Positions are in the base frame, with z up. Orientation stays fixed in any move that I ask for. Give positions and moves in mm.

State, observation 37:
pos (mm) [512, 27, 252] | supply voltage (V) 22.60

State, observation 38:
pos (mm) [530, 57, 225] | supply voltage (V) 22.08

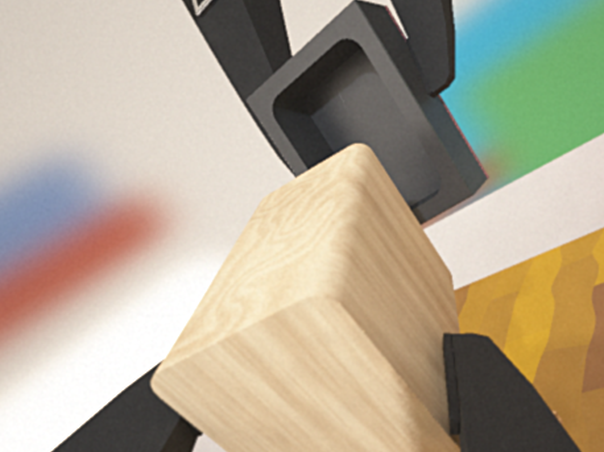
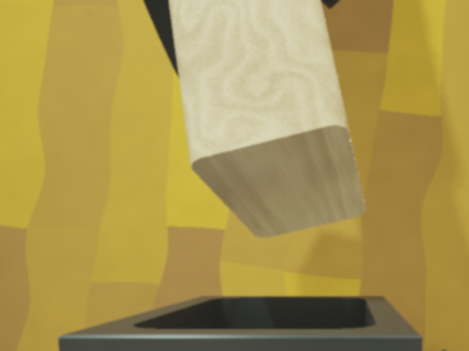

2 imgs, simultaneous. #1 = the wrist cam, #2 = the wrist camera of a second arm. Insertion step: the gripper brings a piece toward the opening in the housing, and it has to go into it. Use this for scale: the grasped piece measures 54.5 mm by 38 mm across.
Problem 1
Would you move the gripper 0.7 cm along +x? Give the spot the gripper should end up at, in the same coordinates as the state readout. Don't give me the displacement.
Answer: [537, 57, 225]
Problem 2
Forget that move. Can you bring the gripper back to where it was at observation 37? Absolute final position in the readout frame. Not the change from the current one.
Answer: [512, 27, 252]
